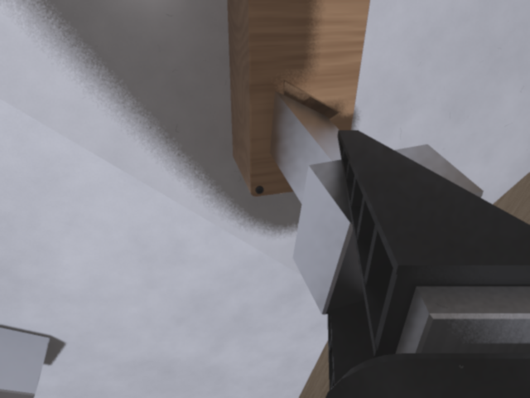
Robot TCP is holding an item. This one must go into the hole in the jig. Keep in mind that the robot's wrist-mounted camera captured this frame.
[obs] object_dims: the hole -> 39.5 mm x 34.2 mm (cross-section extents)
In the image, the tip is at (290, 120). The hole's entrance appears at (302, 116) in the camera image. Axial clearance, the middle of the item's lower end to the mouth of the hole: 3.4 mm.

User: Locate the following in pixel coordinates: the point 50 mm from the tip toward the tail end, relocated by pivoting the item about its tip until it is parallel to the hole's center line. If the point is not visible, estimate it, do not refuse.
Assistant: (327, 158)
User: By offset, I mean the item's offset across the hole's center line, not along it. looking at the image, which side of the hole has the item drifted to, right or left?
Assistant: left
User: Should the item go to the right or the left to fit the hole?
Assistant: It should go to the right.
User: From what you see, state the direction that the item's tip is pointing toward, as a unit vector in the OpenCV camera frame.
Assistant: [-0.34, -0.65, 0.68]
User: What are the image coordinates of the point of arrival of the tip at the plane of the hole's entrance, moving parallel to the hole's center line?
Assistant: (288, 118)
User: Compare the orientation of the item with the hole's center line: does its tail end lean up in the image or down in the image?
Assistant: down
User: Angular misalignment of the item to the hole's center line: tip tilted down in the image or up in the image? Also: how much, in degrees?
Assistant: up, 11°
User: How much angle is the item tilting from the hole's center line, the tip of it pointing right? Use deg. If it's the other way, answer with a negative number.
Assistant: -4
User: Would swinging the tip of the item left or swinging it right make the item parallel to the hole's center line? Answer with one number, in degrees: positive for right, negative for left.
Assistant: 4
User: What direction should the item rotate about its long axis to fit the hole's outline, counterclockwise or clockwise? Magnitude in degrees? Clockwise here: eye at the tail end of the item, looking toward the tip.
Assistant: clockwise, 1°
